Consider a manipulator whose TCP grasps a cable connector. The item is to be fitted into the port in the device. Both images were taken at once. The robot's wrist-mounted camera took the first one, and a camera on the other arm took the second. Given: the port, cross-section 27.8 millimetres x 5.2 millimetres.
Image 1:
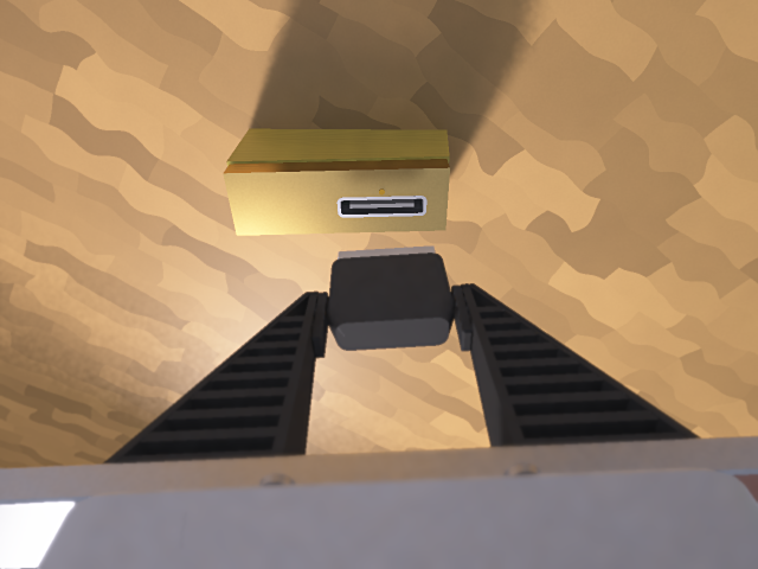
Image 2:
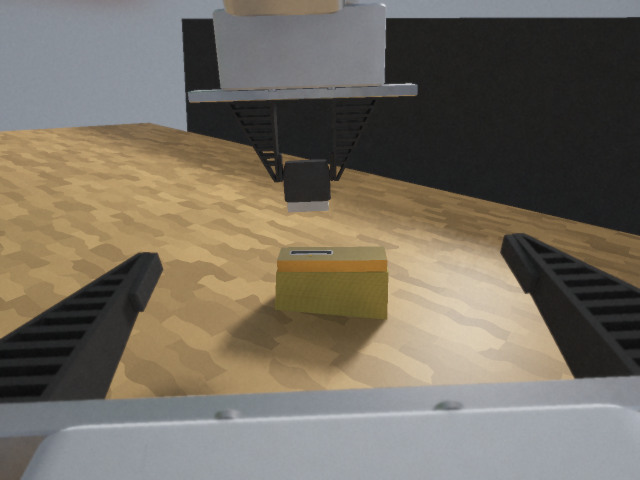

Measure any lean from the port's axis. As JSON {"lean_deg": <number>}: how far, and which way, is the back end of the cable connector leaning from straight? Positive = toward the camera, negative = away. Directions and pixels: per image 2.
{"lean_deg": -2}
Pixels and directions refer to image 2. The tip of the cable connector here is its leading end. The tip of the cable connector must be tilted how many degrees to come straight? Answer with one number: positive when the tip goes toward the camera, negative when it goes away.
-2°
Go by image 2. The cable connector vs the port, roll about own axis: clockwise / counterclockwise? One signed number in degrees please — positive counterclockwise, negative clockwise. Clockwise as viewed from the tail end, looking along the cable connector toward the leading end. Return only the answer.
2
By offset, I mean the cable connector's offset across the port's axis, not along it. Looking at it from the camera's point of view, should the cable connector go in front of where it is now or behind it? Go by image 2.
front
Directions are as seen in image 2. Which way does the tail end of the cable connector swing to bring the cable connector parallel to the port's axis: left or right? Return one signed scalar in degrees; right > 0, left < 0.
1
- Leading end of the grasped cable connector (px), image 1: (386, 254)
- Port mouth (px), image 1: (382, 206)
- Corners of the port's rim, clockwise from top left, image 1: (340, 200), (423, 198), (423, 212), (341, 214)
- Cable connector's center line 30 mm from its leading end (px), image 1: (391, 326)
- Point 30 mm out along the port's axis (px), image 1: (383, 253)
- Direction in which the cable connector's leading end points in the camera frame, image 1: [-0.03, -0.61, 0.80]
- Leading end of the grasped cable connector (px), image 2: (308, 210)
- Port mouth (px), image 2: (311, 252)
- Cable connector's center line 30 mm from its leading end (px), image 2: (305, 165)
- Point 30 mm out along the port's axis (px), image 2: (309, 211)
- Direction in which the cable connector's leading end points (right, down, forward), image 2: [0.05, 0.94, 0.34]
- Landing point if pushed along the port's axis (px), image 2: (310, 252)
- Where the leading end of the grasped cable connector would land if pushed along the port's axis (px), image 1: (384, 208)
